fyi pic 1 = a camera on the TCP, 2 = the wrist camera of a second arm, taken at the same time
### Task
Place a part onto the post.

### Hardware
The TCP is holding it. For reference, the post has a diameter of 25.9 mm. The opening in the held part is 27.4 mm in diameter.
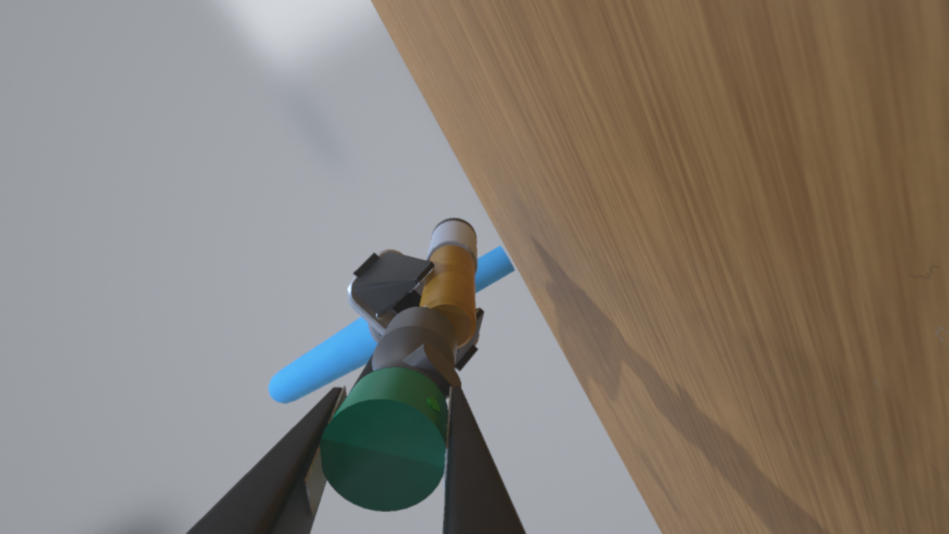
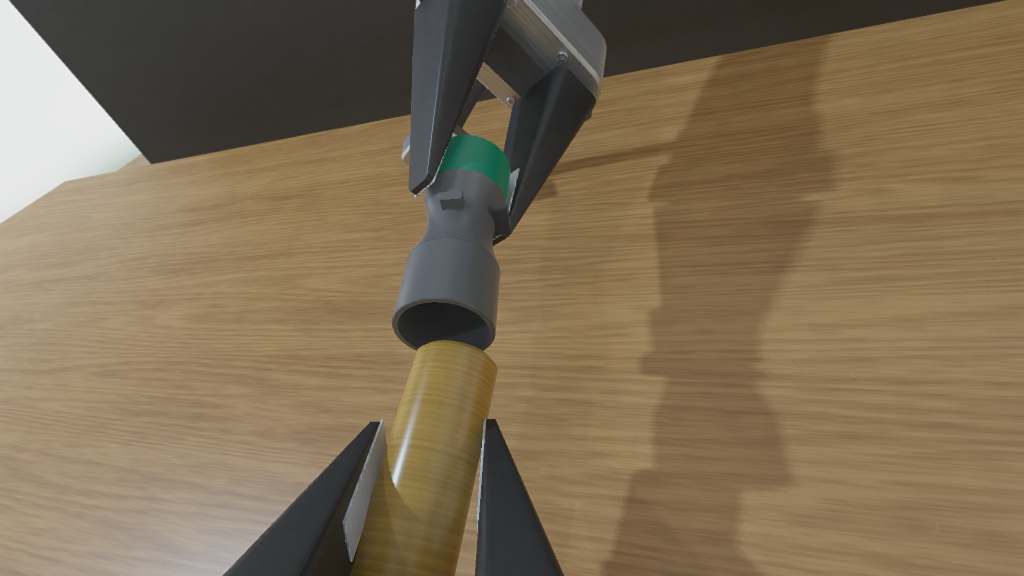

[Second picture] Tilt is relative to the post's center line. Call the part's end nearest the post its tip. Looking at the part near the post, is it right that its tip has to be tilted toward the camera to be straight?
No
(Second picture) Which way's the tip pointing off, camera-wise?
Toward the camera.
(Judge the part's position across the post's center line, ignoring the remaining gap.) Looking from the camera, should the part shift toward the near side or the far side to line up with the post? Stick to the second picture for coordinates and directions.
Far side
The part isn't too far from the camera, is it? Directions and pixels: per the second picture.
No, it isn't.
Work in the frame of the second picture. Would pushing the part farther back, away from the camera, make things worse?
No
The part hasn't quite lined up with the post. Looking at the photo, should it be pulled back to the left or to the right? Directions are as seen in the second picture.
It should be pulled back to the right.
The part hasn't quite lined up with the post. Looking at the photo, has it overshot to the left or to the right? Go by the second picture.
It has overshot to the left.
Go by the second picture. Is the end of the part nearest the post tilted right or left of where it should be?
right
